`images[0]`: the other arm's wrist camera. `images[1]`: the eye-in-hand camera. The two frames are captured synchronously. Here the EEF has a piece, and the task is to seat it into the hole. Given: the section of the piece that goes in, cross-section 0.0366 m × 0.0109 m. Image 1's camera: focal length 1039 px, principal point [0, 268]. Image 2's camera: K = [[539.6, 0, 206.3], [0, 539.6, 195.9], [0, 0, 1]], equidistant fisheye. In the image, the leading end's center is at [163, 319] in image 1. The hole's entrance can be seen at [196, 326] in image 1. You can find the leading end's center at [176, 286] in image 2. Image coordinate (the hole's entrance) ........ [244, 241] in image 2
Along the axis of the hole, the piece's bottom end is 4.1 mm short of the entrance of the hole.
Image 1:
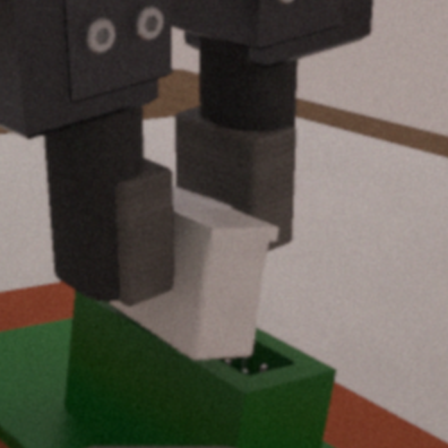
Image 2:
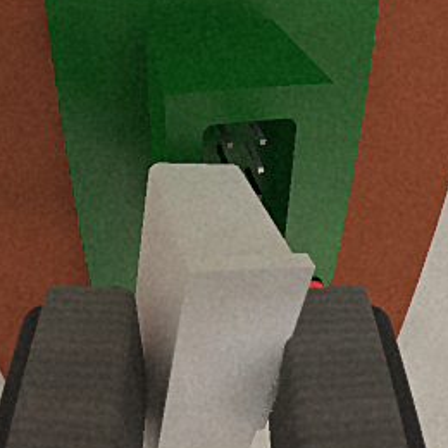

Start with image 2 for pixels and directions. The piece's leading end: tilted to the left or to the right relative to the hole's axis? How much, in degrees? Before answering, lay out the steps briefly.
Leading end at [176, 286]
20 mm back along its center line: [215, 406]
If it were straight, that would be at [204, 414]
The difference has a component of 13.6 px to the right
At about 9.36 px/mm, that's 13.6 / 9.36 = 1.5 mm
Its back end leans asin(1.5 / 20) = 4° that way, so its leading end points to the left
Final answer: 4 degrees left

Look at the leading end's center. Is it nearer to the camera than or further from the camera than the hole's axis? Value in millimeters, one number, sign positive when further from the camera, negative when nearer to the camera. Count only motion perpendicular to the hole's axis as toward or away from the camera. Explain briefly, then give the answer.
Image 2: leading end at [176, 286], hole at [244, 241]
Image 1: leading end at [163, 319], hole at [196, 326]
Let g be the gap along the axis, d the offset away from image 2's camera, and s the offset to the right in image 2
s ≈ -10.5 mm
In image 2 it looks 2.3 mm out along the axis: 0.69 g + 0.72 d + 0.08 s = 2.3
In image 1 it looks 0.3 mm out along the axis: 0.92 g - 0.22 d + 0.32 s = 0.3
Solving: g = 4.1 mm, d = 0.4 mm
Final answer: 0.4

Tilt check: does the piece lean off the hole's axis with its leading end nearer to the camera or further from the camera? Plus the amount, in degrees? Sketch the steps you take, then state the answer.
If it were straight, the piece would be seen about 46° from end-on
It's seen about 42° from end-on
Its back end leans 46 - 42 = 4° nearer to the camera, so its leading end points further from the camera
Final answer: 4 degrees further

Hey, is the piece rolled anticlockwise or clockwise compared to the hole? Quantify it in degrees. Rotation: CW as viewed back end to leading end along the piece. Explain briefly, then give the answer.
Across its leading end, its midline runs from [135, 287] to [215, 284]
Matched to the hole, that would run from [135, 293] to [216, 279]
So it's rolled about 10° clockwise
Final answer: 10 degrees clockwise

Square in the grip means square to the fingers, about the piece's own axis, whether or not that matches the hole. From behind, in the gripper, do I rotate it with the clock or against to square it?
against

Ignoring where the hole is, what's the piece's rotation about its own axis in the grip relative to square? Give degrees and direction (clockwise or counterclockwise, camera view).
9° clockwise
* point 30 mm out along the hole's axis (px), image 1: [219, 160]
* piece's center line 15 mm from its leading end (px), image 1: [174, 232]
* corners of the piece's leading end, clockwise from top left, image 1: [86, 288], [139, 286], [254, 356], [192, 360]
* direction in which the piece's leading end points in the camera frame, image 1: [-0.08, 0.96, 0.27]
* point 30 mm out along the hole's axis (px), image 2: [315, 431]
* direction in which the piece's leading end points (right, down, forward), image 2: [-0.25, -0.51, 0.82]
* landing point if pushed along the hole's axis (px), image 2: [172, 265]
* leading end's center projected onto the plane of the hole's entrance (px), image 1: [160, 342]
